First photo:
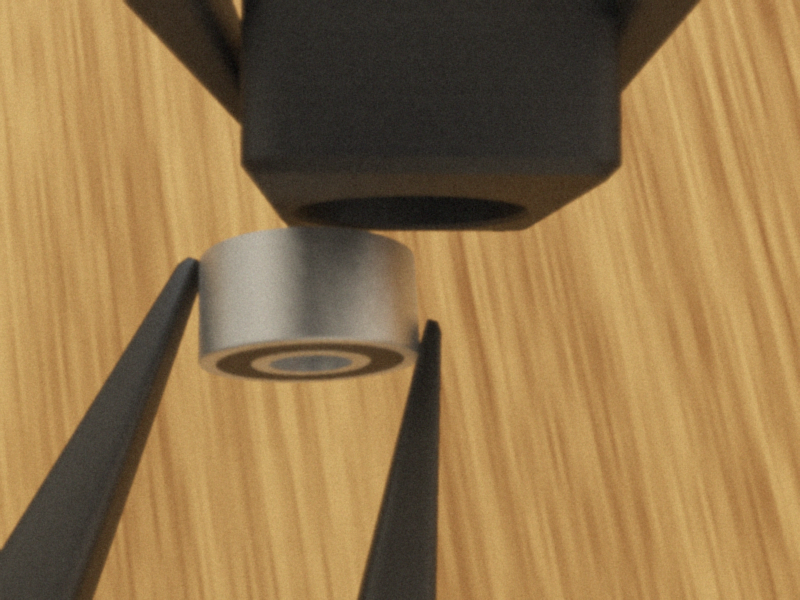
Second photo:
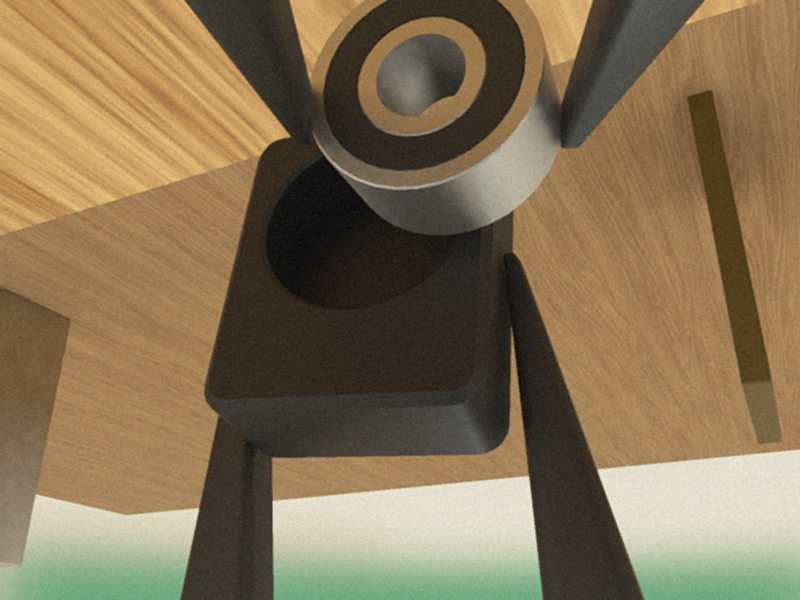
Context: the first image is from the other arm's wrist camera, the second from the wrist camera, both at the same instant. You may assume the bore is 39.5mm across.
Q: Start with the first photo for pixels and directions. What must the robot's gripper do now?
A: Swing the gripped ball bearing's back end 2 degrees left and 14 degrees away from the camera, pivoting on its leading end. Shift the gripped ball bearing 0.0182 m right and 0.0100 m towards the camera. Then guide it straight in.
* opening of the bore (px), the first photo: [410, 215]
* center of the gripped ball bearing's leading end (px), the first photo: [308, 264]
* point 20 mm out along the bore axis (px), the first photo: [411, 331]
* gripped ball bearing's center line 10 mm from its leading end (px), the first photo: [310, 317]
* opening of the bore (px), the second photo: [362, 214]
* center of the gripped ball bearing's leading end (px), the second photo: [451, 132]
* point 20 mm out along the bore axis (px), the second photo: [324, 140]
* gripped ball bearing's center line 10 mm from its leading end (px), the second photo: [435, 103]
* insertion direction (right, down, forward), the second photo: [0.28, 0.52, 0.81]
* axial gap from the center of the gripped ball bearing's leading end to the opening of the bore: 0.0078 m
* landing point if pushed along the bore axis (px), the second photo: [461, 161]
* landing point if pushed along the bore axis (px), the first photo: [308, 222]
